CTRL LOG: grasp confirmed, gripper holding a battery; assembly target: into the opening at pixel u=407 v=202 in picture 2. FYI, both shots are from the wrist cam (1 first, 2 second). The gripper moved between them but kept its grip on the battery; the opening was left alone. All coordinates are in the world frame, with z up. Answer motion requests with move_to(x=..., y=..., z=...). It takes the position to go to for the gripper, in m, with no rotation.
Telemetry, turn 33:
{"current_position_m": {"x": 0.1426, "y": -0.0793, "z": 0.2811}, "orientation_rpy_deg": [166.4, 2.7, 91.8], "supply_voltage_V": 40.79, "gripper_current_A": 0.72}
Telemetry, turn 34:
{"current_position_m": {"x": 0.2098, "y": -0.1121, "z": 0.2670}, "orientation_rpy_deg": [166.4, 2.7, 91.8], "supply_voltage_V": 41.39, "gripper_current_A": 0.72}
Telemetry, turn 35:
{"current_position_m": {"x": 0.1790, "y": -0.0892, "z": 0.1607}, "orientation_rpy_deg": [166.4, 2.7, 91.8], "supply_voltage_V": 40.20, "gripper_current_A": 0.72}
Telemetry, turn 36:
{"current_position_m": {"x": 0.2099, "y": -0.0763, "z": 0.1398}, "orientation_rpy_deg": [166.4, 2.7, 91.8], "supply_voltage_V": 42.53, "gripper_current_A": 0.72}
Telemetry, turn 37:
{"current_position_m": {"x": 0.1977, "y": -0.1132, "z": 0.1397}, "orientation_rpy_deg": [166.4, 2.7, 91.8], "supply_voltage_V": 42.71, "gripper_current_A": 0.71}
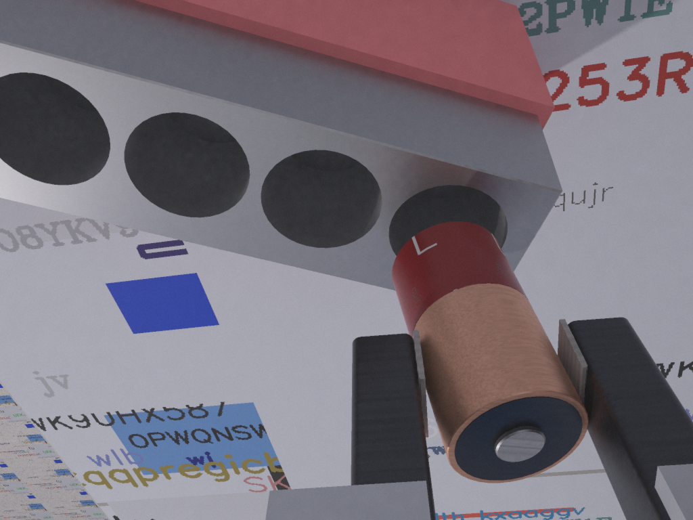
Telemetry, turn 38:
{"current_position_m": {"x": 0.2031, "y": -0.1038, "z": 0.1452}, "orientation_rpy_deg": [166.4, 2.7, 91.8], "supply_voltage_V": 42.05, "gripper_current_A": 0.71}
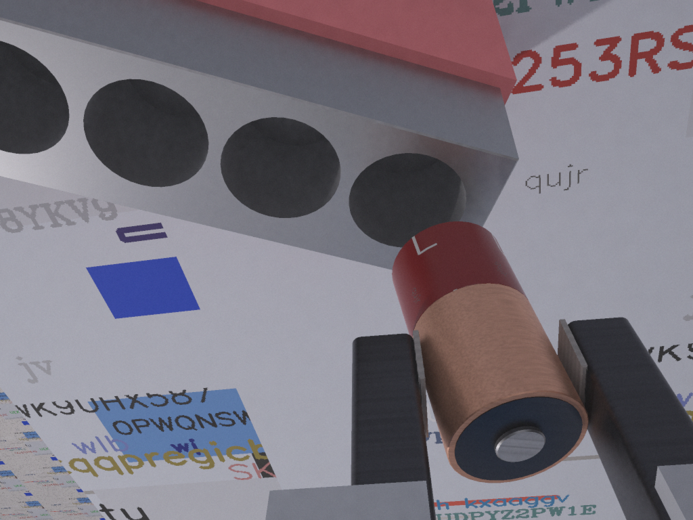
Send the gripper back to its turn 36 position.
move_to(x=0.2099, y=-0.0763, z=0.1398)
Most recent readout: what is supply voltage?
42.05 V
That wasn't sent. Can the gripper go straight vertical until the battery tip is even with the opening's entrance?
move_to(x=0.2031, y=-0.1038, z=0.1312)
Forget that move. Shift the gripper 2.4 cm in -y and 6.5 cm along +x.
move_to(x=0.2681, y=-0.1278, z=0.1452)
